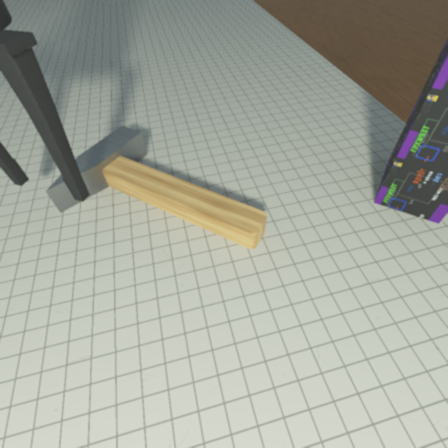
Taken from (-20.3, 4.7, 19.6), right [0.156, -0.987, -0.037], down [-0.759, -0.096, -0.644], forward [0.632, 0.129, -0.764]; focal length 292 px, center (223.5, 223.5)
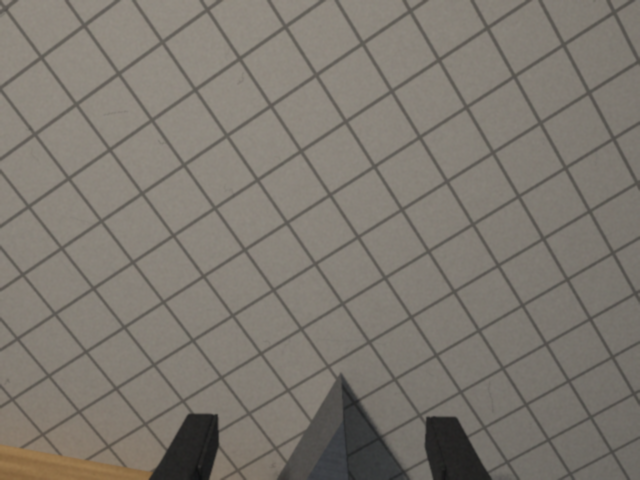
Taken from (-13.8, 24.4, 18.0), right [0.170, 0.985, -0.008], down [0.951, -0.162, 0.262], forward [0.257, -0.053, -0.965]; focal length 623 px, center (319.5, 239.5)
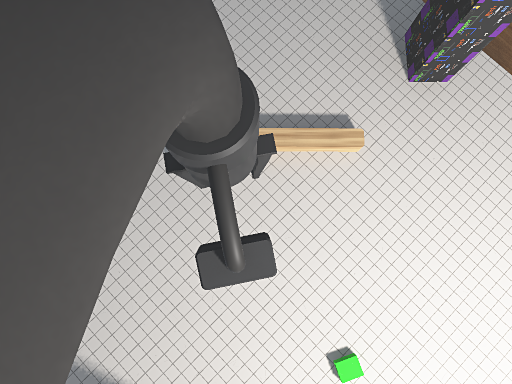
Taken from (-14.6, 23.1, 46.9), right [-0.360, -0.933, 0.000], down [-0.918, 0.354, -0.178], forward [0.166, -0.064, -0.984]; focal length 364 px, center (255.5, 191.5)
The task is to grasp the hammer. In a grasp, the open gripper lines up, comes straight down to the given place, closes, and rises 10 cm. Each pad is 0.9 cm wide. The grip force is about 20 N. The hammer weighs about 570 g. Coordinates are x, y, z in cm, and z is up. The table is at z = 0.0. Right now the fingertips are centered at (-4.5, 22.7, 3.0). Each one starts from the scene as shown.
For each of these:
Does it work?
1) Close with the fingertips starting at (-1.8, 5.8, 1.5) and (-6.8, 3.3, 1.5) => No.
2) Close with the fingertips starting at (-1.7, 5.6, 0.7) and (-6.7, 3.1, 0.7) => No.
